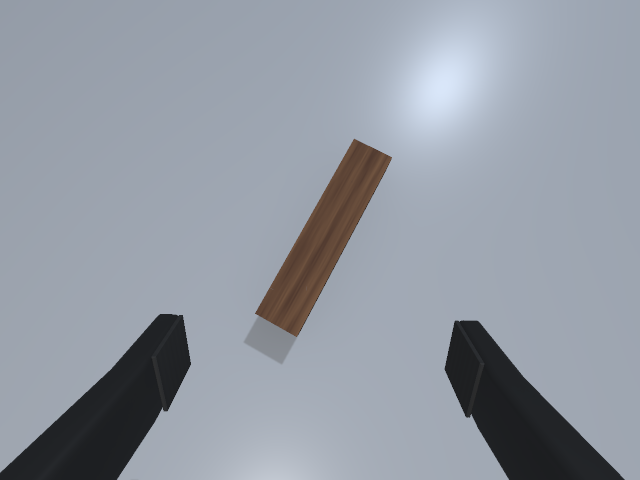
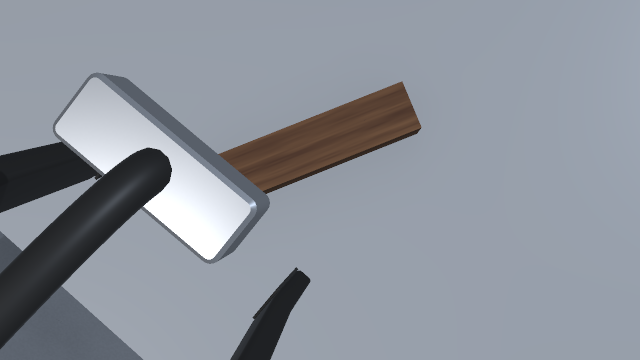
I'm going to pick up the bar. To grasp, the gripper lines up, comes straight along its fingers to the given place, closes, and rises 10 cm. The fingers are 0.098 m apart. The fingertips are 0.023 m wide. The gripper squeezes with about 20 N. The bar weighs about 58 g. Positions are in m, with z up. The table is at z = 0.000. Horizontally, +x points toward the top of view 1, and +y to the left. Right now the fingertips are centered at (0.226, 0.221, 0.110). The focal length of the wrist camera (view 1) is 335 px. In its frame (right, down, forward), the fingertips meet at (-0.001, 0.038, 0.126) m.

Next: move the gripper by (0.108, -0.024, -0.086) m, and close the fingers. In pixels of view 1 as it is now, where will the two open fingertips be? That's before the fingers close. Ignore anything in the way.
(283, 168) and (424, 171)

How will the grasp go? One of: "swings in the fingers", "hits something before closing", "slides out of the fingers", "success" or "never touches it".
slides out of the fingers
